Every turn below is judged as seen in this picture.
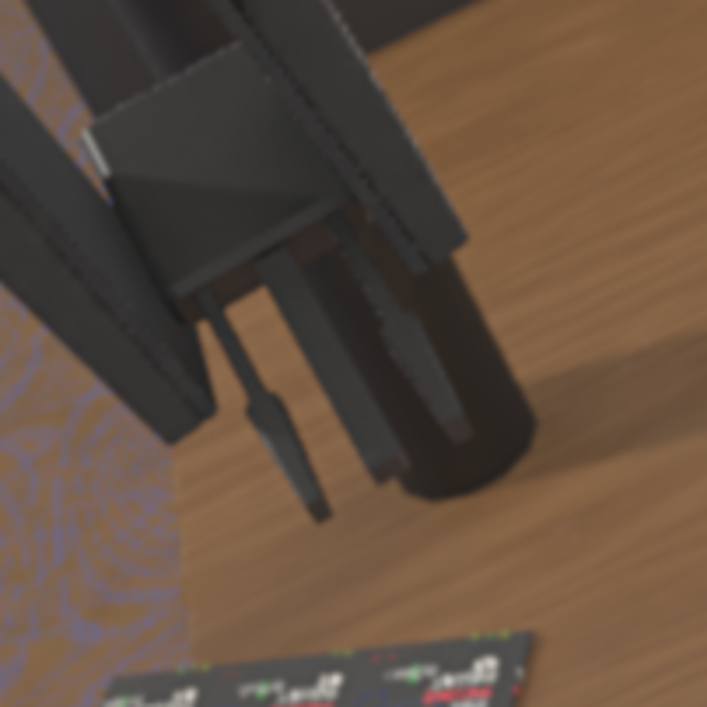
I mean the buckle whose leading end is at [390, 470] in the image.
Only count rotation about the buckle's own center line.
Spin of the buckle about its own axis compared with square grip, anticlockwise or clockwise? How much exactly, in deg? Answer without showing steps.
9° clockwise
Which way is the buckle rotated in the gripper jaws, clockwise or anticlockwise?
Clockwise
